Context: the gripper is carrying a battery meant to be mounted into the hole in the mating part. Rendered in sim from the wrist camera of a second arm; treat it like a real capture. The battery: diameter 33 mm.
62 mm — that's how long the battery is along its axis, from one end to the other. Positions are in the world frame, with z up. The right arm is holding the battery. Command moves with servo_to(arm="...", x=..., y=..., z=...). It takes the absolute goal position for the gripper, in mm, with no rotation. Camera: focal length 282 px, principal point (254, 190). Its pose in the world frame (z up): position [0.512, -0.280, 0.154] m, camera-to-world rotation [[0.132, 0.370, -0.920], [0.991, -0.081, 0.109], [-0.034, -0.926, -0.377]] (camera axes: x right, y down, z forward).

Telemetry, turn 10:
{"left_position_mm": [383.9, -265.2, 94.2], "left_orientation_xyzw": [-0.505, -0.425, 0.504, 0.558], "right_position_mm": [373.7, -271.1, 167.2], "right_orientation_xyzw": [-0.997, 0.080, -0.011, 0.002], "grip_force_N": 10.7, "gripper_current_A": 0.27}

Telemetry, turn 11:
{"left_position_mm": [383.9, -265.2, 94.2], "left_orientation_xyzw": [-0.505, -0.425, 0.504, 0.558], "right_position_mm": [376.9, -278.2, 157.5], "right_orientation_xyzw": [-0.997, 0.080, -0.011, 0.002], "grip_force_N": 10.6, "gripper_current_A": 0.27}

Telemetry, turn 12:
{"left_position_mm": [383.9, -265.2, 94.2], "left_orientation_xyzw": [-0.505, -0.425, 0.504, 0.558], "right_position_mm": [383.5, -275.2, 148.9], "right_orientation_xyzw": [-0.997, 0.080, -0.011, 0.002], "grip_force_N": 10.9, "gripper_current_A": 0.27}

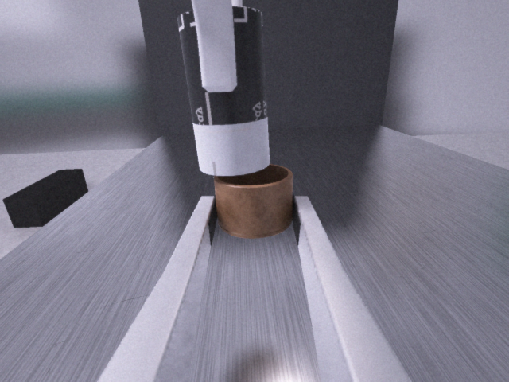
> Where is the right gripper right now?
[383.5, -275.2, 148.9]

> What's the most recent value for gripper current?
0.27 A

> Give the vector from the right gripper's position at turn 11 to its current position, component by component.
[6.6, 3.0, -8.6]
